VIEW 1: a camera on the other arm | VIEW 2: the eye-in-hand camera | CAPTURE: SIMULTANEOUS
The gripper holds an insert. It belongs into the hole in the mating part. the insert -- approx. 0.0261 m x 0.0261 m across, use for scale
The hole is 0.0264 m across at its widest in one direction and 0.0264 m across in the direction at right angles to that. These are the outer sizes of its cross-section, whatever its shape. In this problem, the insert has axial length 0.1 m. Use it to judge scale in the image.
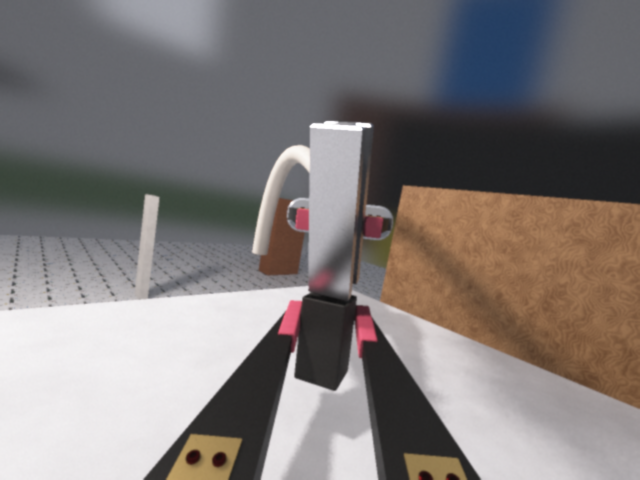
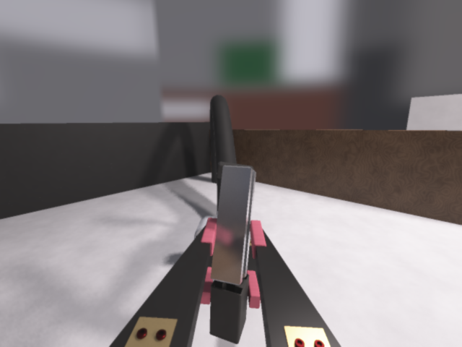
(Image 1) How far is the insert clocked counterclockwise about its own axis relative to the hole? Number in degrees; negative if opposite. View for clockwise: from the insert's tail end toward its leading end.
1

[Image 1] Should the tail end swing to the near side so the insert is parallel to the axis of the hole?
no

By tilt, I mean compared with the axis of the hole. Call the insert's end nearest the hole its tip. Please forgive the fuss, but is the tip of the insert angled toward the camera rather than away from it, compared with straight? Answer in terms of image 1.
No

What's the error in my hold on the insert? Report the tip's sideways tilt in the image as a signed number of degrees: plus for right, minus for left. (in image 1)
3°

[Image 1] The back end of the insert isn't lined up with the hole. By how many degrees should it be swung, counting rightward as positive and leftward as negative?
+3°

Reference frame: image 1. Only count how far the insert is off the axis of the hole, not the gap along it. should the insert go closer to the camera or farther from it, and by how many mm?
closer to the camera, 4.4 mm

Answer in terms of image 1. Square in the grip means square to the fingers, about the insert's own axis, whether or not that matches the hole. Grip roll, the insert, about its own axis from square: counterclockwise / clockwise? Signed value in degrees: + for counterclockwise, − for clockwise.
-15

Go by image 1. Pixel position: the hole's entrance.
[330, 296]

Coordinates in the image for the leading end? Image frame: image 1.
[334, 286]

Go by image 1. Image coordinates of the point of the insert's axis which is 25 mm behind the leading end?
[336, 252]

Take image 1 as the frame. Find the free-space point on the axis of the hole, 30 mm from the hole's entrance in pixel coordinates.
[336, 250]

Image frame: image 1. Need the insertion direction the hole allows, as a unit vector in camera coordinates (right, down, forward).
[-0.11, 0.99, 0.09]

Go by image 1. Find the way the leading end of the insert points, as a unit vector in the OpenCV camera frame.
[-0.03, 0.90, 0.43]

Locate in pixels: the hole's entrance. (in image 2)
[230, 279]

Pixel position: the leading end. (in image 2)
[229, 277]

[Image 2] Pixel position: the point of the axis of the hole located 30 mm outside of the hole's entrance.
[232, 250]

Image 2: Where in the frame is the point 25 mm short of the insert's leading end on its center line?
[232, 249]

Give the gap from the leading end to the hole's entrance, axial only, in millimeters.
5.6 mm

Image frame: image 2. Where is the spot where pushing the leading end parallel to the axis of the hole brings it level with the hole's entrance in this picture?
[228, 283]

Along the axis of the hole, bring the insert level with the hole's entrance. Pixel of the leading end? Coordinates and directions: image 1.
[333, 294]

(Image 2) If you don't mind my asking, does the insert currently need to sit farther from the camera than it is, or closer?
farther

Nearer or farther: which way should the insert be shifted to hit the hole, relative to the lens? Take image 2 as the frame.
Farther
